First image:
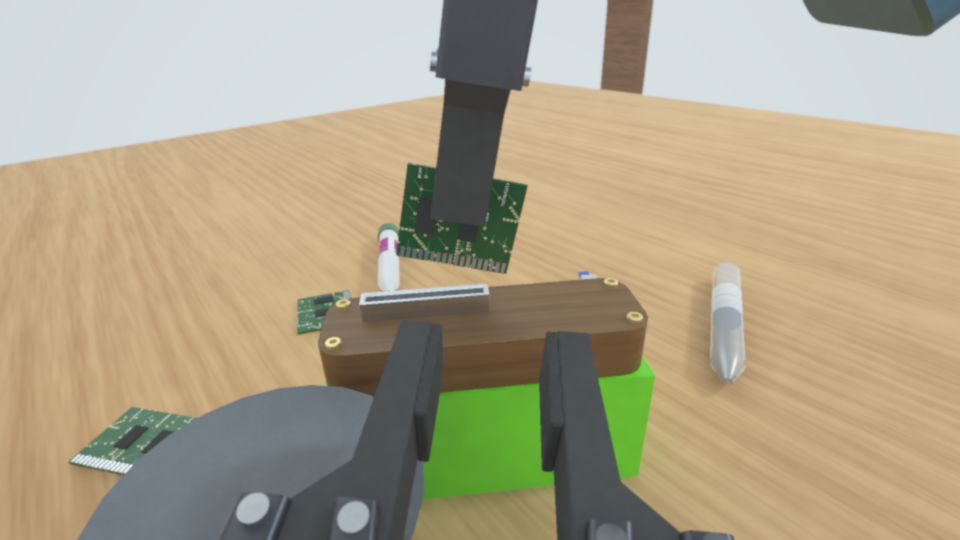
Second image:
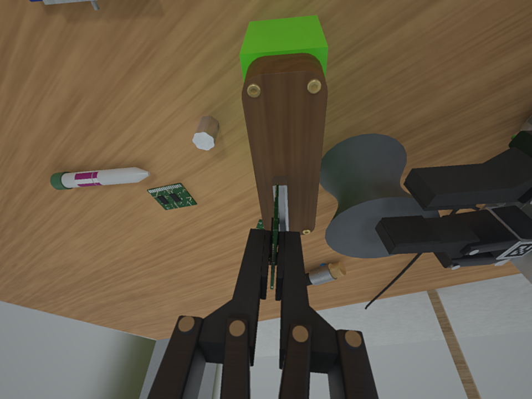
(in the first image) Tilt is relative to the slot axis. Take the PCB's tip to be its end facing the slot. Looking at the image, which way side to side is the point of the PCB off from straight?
Left

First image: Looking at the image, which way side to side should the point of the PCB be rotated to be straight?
Right

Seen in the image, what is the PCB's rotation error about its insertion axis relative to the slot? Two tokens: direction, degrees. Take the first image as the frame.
clockwise 6

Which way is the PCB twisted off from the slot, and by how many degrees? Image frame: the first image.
Clockwise, 6°

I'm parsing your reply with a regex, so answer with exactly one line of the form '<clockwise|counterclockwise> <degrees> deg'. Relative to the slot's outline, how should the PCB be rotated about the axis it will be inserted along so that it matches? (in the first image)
counterclockwise 6 deg

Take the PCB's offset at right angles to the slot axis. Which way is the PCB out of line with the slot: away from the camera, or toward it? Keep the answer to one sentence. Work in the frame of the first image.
It is out of line away from the camera.

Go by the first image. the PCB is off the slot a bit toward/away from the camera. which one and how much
away, 2.8 mm

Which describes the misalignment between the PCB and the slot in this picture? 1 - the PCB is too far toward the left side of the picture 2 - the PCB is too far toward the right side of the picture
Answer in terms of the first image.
2

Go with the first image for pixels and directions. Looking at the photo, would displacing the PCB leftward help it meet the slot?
Yes

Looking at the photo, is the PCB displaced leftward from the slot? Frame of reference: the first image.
No
